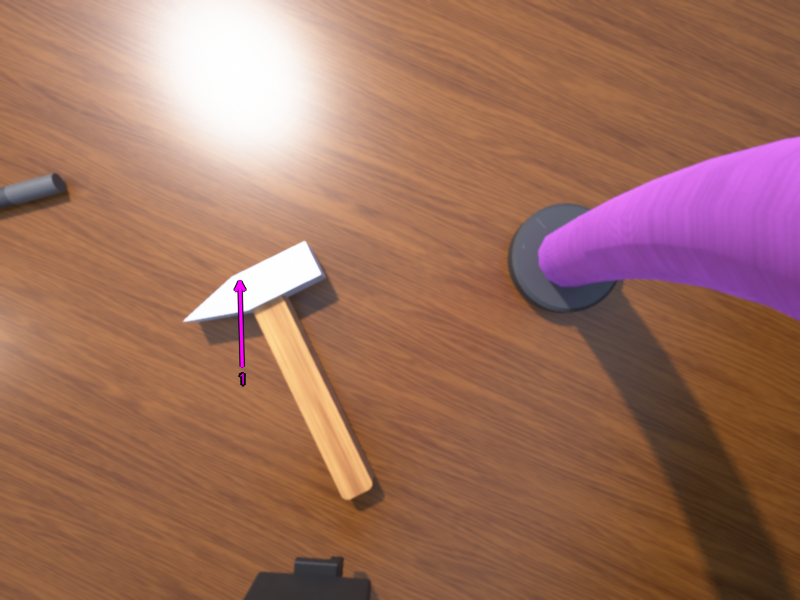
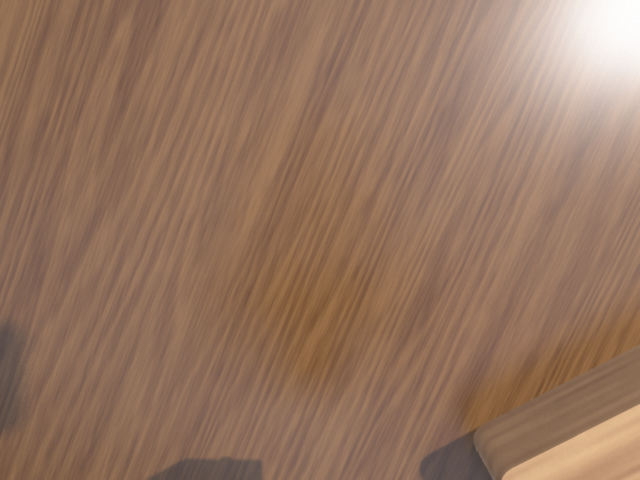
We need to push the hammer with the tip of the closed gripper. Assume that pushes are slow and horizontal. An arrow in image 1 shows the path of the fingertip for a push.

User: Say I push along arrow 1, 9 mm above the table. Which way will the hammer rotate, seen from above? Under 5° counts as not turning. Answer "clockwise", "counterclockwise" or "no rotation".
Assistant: clockwise
